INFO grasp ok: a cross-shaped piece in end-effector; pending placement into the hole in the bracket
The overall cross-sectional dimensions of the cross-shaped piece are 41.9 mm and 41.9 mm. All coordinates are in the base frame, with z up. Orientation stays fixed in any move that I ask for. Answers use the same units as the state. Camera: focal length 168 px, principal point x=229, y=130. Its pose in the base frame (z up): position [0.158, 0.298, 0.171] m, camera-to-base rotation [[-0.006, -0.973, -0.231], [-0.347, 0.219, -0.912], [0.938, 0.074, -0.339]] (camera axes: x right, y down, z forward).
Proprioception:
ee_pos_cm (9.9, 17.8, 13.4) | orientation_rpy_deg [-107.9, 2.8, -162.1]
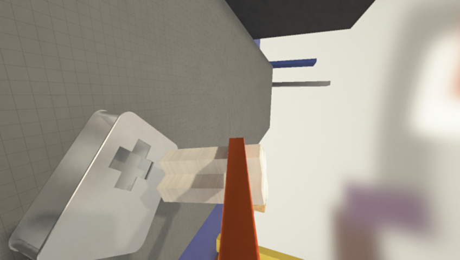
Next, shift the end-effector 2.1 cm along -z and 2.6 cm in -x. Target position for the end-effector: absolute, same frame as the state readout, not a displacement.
(7.3, 17.8, 11.3)

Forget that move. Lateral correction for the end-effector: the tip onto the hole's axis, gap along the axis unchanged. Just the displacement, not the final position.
(0.3, 0.0, 0.0)
